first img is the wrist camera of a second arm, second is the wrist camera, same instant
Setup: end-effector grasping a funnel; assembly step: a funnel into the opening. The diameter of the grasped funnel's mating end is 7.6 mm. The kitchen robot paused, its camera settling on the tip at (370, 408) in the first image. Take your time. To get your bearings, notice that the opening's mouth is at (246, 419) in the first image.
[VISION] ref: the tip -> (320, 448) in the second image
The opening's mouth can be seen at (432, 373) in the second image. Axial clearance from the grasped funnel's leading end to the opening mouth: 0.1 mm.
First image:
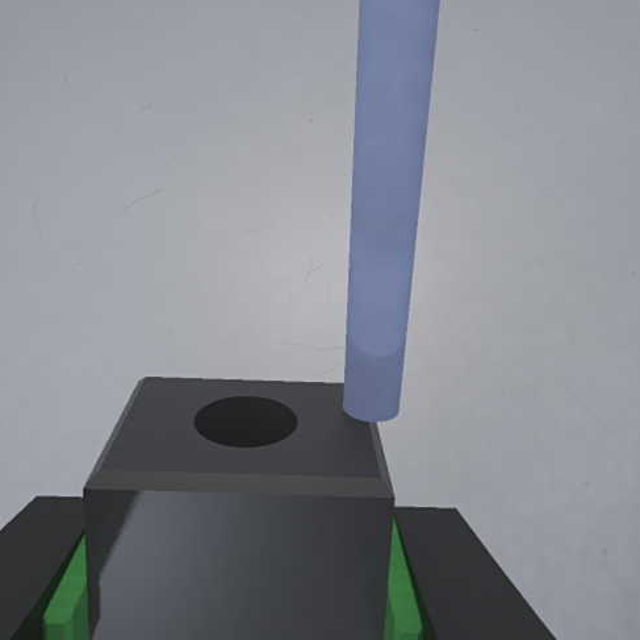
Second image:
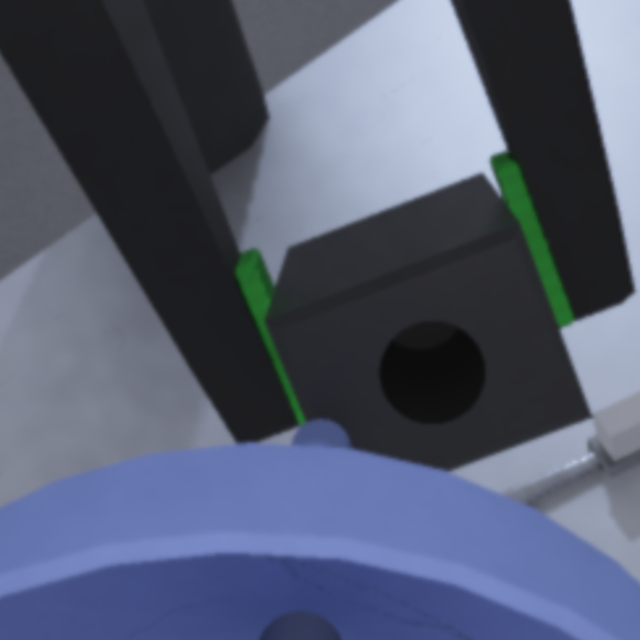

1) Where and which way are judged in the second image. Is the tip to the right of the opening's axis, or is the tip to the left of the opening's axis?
Left
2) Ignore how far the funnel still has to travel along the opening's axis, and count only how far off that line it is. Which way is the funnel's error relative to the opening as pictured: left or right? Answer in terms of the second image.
Left
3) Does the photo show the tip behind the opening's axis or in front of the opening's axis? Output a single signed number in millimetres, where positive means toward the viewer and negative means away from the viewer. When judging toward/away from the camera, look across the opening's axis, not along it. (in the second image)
-7.4
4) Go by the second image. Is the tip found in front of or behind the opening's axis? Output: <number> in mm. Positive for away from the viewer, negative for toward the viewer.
7.4
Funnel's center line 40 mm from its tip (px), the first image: (398, 19)
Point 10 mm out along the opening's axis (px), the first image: (248, 328)
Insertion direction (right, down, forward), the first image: [-0.04, 0.97, 0.23]
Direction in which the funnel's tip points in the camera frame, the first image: [-0.04, 0.97, 0.23]
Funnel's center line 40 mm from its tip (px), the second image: (302, 629)
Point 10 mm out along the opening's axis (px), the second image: (437, 401)
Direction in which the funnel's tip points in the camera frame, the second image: [-0.01, -0.17, 0.99]
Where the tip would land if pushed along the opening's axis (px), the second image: (320, 447)
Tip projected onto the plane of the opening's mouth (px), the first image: (370, 409)
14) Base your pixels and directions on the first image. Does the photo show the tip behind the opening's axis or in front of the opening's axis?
Behind
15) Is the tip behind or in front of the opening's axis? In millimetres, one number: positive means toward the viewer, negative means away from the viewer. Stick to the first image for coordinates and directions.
-3.8
